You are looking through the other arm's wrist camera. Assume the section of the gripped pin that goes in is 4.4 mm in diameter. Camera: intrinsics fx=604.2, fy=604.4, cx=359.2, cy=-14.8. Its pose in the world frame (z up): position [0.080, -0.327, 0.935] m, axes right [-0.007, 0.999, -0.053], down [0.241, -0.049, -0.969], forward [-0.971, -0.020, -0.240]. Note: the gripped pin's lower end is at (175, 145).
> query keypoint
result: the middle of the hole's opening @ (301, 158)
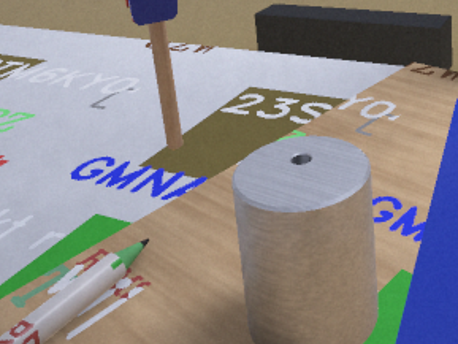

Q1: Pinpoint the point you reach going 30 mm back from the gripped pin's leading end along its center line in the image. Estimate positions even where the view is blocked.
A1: (161, 51)

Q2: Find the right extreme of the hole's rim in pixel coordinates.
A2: (311, 156)

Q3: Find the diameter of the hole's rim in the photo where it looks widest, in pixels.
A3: 21 px

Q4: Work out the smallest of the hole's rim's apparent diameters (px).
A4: 10 px

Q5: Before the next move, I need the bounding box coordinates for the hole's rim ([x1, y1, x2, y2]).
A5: [290, 153, 311, 163]

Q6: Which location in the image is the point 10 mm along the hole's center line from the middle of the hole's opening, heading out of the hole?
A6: (298, 128)

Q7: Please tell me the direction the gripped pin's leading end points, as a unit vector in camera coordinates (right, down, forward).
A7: [0.01, 0.93, 0.37]

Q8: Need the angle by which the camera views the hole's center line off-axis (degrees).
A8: 61°

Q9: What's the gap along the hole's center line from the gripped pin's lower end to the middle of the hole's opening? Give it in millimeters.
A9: 10.6 mm

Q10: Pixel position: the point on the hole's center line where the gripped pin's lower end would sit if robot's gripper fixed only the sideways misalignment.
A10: (298, 126)

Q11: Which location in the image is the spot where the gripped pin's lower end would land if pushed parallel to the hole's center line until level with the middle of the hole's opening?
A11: (179, 178)

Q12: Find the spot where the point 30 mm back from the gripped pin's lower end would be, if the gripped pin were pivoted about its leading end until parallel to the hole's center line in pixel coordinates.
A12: (161, 45)

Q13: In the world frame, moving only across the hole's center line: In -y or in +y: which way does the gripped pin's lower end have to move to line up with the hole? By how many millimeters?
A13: +y, 34.2 mm

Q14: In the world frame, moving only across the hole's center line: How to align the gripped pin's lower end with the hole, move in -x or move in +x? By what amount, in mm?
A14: -x, 8.4 mm

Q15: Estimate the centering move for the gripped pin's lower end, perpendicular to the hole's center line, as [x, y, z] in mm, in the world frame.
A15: [-8.4, 34.2, 0.0]

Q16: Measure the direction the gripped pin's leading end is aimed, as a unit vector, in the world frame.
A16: [-0.14, -0.04, -0.99]

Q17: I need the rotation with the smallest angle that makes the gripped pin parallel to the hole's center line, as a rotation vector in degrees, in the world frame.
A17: [2, -8, 0]

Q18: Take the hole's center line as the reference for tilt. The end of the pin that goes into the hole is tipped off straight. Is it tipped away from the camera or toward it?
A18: away

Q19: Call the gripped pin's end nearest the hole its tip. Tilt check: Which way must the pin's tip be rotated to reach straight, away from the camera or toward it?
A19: The tip must be rotated 8° toward the camera.
